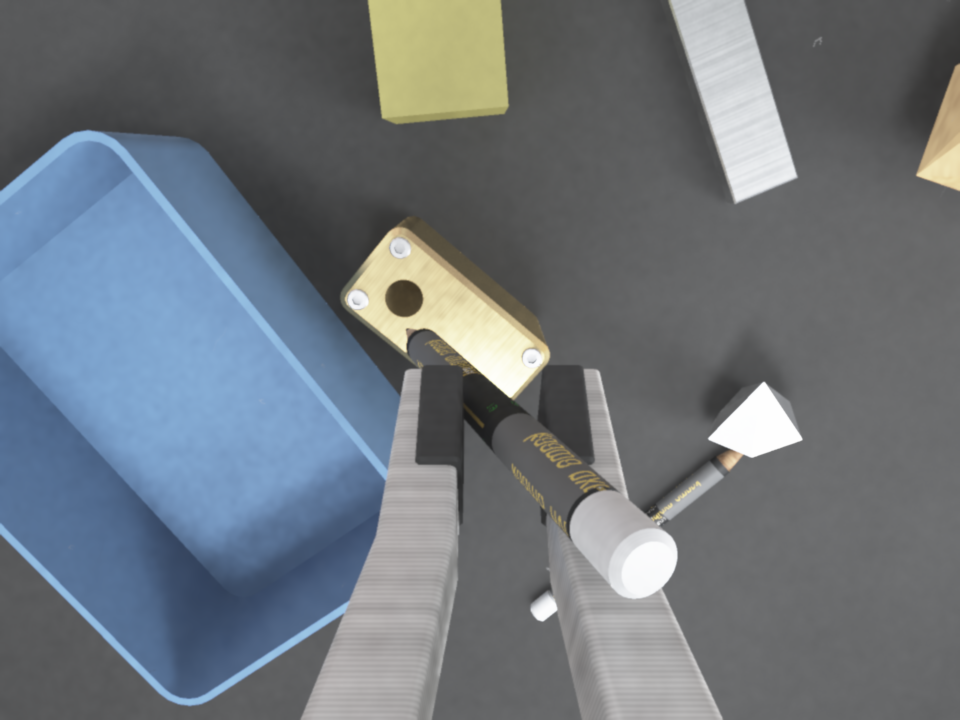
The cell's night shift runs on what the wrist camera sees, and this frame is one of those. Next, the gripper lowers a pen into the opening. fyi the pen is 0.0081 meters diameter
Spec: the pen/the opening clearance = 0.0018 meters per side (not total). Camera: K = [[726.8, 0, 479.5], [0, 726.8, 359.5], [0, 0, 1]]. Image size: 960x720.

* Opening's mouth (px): [404, 298]
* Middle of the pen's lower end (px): [407, 329]
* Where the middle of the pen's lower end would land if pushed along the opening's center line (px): [420, 297]
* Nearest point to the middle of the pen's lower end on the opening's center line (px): [386, 330]
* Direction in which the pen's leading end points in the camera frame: [-0.31, -0.26, 0.92]
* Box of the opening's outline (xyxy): [384, 279, 423, 317]
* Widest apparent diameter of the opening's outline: 39 px
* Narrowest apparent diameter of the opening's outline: 37 px
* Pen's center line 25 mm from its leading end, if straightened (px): [395, 356]
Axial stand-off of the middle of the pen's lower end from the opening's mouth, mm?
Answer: Hard to tell from nearly end-on: about 38 to 61 mm. A look from the side would help.
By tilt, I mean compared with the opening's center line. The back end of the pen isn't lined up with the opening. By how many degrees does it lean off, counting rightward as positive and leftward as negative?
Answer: +18.1°
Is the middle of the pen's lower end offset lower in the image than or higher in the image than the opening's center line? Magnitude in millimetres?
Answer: 0 mm
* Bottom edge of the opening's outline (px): [404, 317]
